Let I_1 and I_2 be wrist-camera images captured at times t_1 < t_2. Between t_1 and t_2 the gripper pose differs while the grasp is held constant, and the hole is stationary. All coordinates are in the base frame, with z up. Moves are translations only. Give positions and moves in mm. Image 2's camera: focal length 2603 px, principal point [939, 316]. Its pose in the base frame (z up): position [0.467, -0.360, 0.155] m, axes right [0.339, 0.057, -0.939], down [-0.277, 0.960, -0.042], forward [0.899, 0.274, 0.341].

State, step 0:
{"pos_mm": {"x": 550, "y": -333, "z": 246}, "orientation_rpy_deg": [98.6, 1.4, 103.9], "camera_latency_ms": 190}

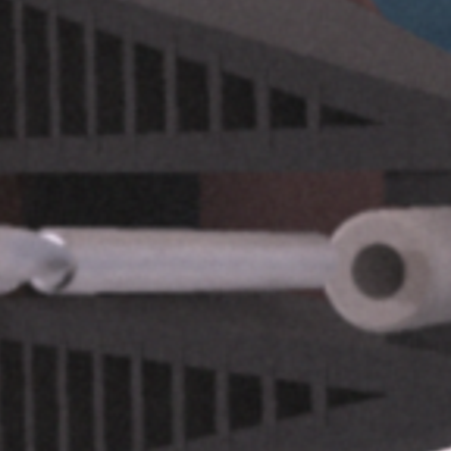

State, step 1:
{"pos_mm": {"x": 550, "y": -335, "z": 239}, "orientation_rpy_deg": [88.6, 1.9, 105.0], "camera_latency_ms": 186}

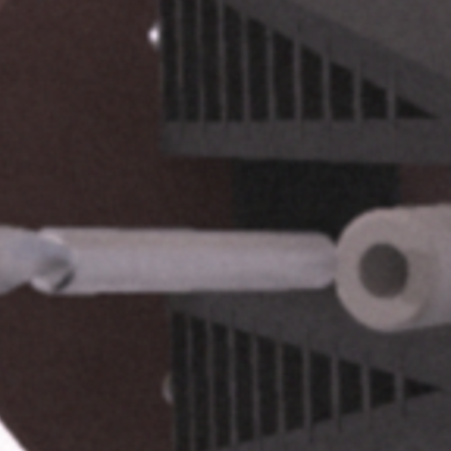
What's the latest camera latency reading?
186 ms
